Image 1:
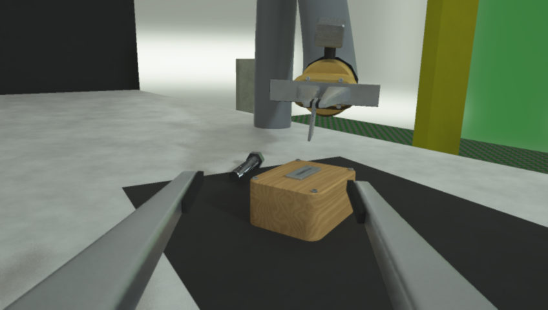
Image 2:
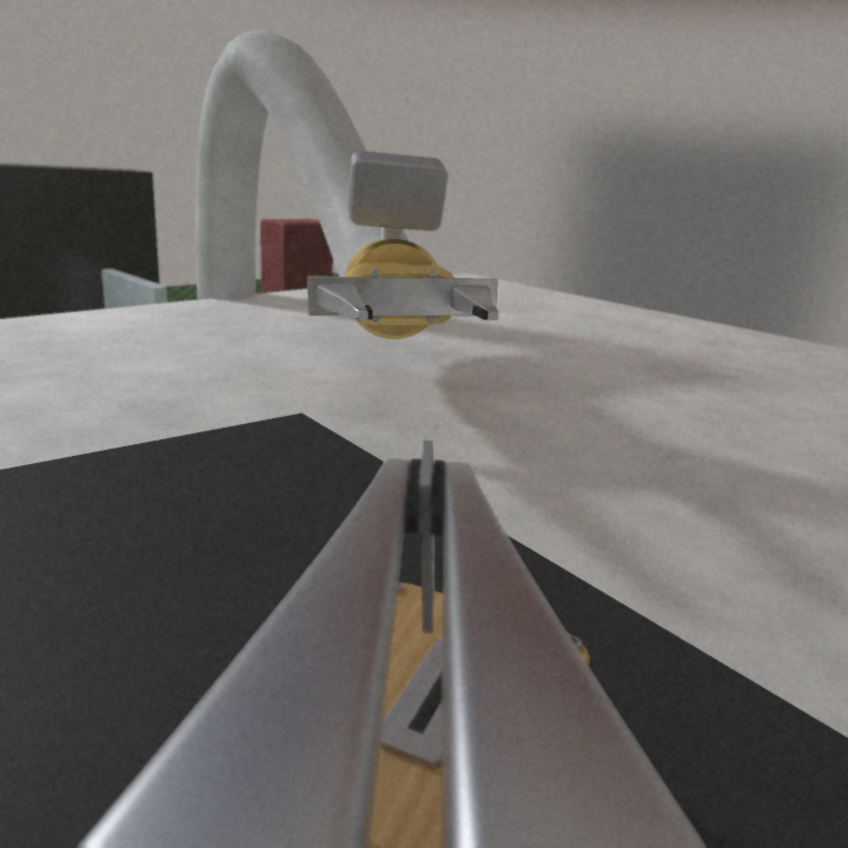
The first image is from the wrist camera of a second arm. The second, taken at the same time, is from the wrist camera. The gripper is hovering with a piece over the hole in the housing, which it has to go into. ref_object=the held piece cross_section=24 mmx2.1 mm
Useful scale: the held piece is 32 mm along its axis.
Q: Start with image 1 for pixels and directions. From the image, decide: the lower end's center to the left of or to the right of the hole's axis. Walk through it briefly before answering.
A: Lower end at (310, 137), hole at (303, 171)
Gap along the axis ≈ 28.2 mm
Pushed straight in, it lands at (309, 170)
Its miss has a component of 5.1 px to the right
Scale that way ≈ 1.18 px/mm
Offset = 5.1 / 1.18 = 4.3 mm
So: right
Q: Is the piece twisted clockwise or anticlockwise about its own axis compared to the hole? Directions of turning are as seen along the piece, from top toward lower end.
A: anticlockwise
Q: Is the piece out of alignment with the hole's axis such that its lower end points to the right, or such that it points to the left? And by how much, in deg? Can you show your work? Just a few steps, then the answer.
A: Lower end at (310, 137)
30 mm back along its center line: (315, 102)
If it were straight, that would be at (311, 101)
The difference has a component of 3.2 px to the right
At about 1.23 px/mm, that's 3.2 / 1.23 = 2.6 mm
Its top leans asin(2.6 / 30) = 5° that way, so its lower end points to the left
So: 5° left
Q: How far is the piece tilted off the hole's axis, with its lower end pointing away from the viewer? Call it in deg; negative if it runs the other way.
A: 3
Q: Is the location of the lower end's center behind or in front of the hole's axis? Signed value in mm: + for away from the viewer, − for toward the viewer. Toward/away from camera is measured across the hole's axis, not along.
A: 3.3
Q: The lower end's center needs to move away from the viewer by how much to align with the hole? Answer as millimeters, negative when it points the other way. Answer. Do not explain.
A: -3.3
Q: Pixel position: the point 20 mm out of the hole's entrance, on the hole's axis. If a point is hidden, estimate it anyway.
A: (304, 148)
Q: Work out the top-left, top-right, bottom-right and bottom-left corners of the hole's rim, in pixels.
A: (294, 174), (309, 167), (312, 168), (298, 175)
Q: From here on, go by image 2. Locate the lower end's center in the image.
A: (429, 599)
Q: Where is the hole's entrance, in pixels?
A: (437, 692)
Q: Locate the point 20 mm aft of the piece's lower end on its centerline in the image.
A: (427, 515)
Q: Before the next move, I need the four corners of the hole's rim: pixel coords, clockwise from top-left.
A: (449, 657), (463, 662), (423, 733), (407, 727)
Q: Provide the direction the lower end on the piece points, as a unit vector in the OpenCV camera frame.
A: [0.02, 0.95, 0.32]
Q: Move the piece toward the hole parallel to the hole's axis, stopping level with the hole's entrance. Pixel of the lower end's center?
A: (419, 703)
